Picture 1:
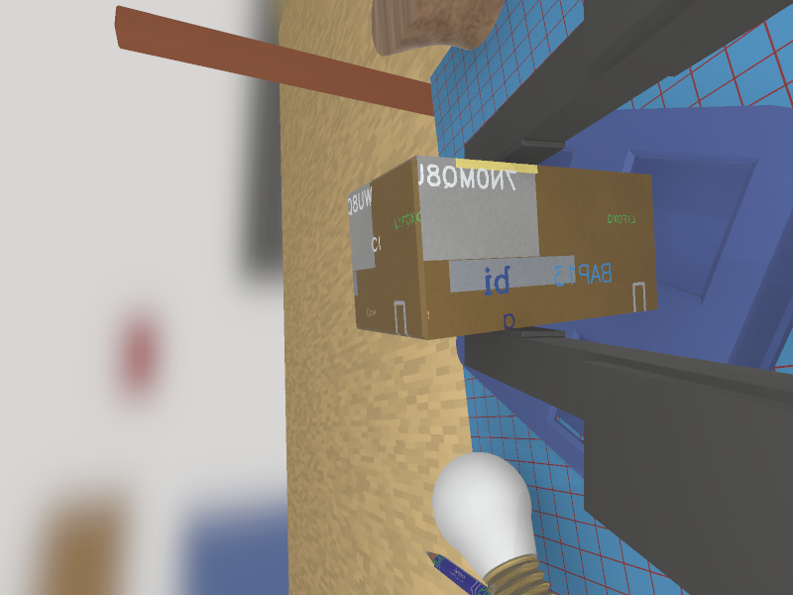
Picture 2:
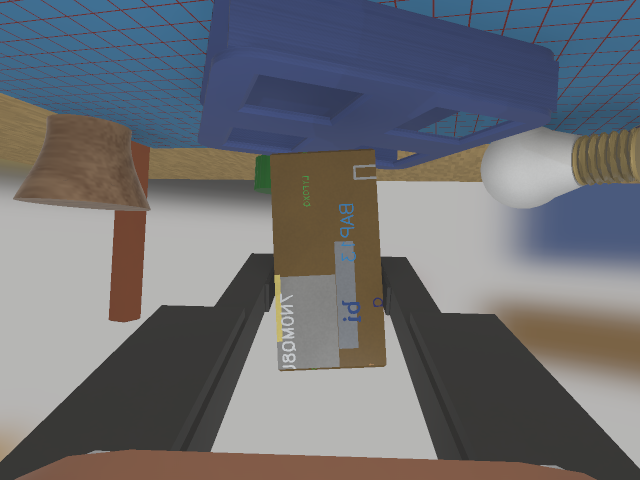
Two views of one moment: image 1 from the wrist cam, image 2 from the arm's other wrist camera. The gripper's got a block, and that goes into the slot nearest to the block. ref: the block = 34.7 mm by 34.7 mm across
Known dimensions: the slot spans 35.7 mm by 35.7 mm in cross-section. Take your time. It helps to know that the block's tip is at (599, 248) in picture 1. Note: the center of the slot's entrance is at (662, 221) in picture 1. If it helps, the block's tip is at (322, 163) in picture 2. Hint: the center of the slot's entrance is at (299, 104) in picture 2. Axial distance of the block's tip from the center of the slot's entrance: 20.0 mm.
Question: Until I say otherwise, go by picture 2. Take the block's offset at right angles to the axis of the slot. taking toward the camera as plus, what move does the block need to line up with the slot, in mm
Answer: +4.7 mm

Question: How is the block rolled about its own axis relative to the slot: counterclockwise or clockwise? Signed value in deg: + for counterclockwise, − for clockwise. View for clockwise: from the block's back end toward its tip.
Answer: 20

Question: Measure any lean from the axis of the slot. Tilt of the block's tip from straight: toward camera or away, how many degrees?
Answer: Away, 4°

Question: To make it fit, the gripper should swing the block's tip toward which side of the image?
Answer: Right

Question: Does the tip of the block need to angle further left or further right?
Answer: Further right

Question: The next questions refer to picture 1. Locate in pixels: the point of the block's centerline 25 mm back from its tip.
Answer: (535, 250)

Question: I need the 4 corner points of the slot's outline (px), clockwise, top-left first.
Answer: (632, 156), (747, 165), (697, 296), (599, 262)

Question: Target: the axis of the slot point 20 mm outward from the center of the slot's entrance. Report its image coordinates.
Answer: (614, 214)

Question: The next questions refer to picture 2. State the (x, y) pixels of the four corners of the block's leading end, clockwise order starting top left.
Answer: (272, 153), (372, 148), (363, 171), (283, 175)

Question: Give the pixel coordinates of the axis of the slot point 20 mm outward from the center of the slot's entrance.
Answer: (296, 159)

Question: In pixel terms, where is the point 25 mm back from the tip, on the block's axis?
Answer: (326, 230)

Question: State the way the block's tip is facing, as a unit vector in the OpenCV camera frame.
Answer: [-0.05, -1.00, 0.06]

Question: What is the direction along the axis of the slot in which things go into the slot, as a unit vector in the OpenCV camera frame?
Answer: [0.05, -1.00, 0.01]

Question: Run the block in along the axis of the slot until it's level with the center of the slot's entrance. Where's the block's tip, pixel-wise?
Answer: (325, 110)

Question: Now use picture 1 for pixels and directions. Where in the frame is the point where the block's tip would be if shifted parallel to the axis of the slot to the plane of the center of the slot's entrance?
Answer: (645, 253)

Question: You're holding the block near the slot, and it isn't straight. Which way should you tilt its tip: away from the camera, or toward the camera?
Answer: toward

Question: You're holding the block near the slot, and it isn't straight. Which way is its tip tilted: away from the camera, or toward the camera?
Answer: away
